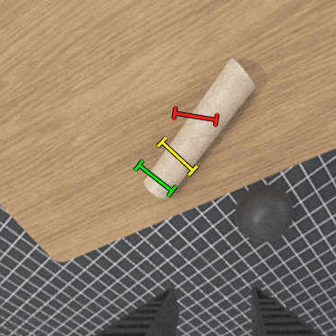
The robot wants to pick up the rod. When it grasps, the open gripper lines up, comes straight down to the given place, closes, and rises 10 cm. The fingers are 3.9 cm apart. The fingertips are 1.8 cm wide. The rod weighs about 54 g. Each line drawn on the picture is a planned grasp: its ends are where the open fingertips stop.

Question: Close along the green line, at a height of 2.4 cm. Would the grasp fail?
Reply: Yes.
